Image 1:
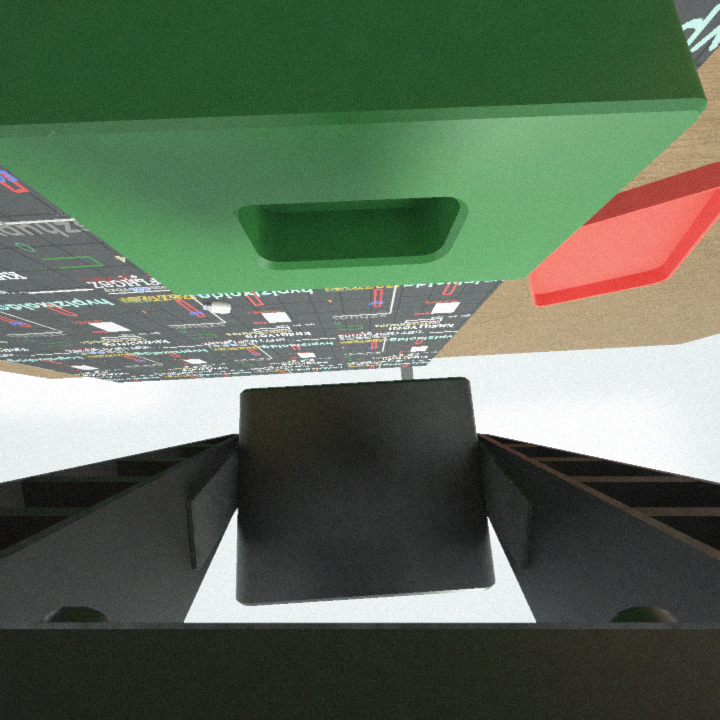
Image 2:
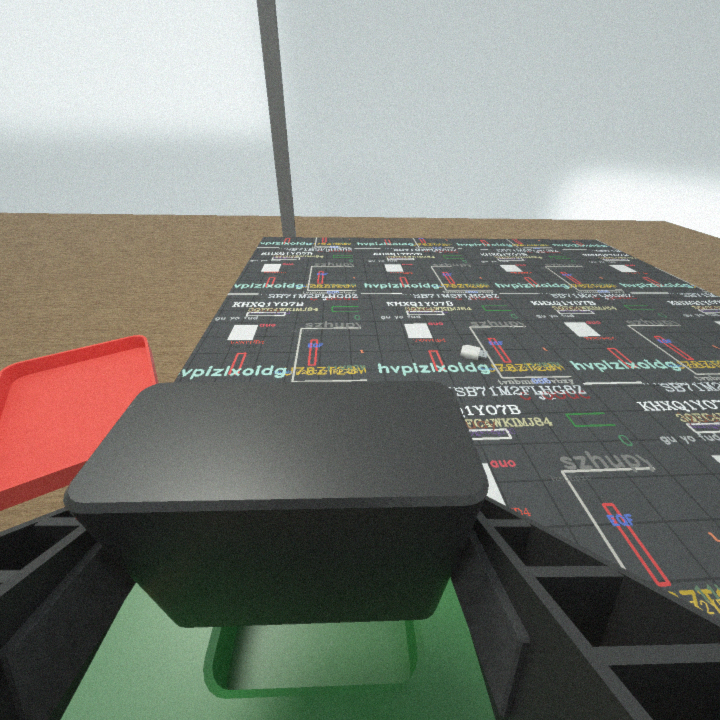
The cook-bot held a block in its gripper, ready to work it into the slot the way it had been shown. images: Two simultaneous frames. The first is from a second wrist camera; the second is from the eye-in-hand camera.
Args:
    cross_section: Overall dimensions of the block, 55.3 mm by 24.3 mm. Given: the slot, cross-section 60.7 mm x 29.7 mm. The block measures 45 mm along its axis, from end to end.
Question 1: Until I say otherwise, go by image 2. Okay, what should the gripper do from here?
It's lined up and straight, so slide it straight in.
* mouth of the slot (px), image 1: (350, 239)
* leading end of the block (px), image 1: (355, 388)
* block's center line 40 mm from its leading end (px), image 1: (364, 553)
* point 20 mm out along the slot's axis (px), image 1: (353, 302)
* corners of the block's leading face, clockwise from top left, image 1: (239, 388), (469, 376), (444, 388), (266, 398)
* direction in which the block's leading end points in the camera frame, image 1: [-0.06, -0.98, 0.21]
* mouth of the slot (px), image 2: (318, 619)
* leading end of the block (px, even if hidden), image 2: (311, 560)
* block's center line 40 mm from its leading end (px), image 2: (293, 448)
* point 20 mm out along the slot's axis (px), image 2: (314, 595)
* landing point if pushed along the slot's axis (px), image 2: (320, 623)
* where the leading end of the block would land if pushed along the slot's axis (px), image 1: (348, 237)

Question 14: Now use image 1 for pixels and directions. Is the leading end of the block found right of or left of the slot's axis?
left
